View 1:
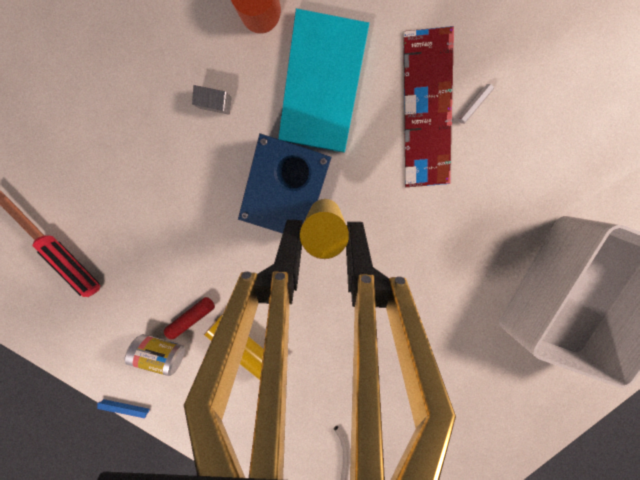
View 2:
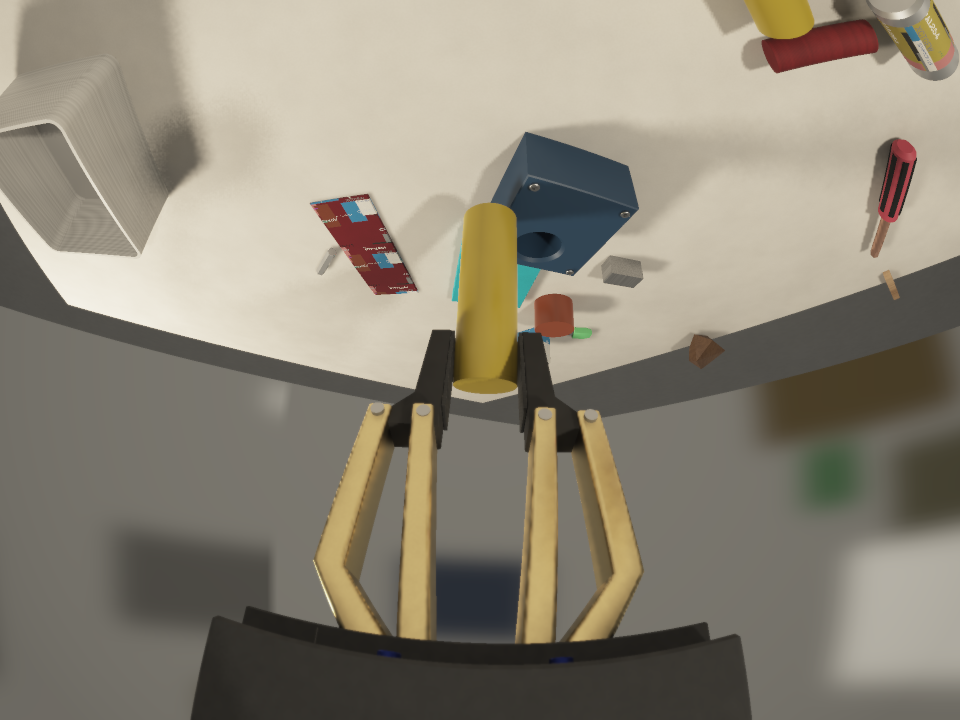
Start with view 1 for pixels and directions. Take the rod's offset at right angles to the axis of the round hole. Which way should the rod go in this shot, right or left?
It should go left.

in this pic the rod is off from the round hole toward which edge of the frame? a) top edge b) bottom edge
b

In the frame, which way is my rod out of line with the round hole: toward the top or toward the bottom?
bottom
